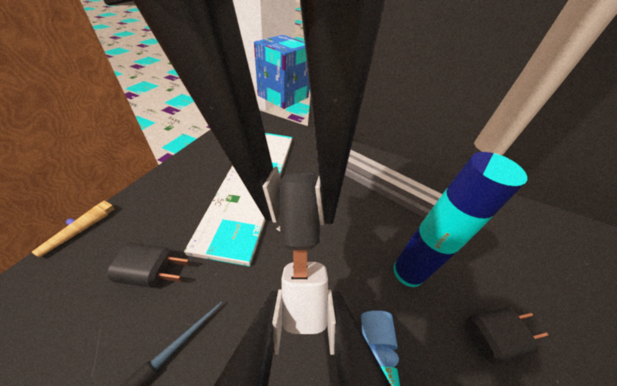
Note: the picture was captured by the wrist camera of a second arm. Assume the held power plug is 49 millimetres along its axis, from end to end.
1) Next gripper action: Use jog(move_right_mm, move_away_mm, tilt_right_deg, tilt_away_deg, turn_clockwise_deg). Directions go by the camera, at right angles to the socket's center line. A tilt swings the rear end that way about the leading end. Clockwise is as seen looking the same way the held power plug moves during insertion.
jog(-0.3, 0.1, 0, 0, 0)

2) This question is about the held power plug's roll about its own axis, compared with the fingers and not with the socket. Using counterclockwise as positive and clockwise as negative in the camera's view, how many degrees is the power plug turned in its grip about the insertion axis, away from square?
+13.7°

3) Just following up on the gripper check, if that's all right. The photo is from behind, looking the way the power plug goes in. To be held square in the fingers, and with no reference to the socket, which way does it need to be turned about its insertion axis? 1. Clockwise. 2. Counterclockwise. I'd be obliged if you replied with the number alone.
1

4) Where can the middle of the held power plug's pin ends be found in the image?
[300, 271]

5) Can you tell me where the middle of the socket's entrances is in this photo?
[299, 272]

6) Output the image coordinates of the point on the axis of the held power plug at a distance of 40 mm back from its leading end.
[300, 192]

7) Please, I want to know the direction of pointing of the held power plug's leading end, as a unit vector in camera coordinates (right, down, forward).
[0.00, 0.99, 0.12]

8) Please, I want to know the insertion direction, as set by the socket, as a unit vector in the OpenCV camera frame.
[0.00, 0.99, 0.12]

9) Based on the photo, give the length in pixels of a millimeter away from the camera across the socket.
0.9

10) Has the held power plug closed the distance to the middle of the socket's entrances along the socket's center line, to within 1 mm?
Yes

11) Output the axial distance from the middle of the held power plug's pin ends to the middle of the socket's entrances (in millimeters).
0 mm

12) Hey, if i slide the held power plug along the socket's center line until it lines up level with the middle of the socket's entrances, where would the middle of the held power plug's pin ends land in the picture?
[300, 272]
